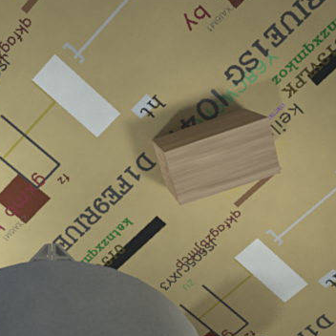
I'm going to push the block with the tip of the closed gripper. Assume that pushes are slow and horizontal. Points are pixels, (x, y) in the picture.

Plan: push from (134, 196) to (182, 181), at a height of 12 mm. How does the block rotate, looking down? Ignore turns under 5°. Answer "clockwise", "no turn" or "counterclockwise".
counterclockwise
